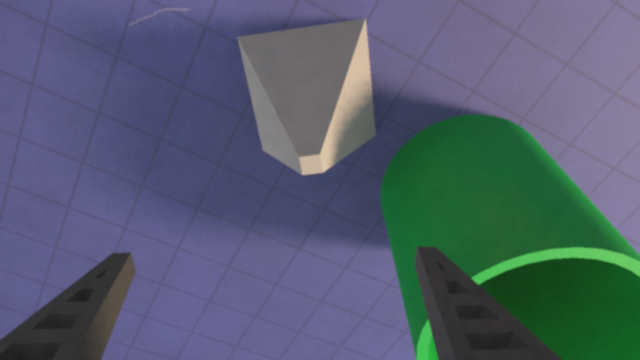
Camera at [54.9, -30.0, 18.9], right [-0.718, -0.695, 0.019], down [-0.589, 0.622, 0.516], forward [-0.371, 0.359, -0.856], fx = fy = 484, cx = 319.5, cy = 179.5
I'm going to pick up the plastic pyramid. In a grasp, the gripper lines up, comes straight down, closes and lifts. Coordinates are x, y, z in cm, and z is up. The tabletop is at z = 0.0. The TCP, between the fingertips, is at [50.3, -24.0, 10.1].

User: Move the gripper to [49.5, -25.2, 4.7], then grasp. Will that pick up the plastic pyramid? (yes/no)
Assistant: yes

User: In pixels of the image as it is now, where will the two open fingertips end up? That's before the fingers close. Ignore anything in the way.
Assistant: [228, 145] and [429, 141]
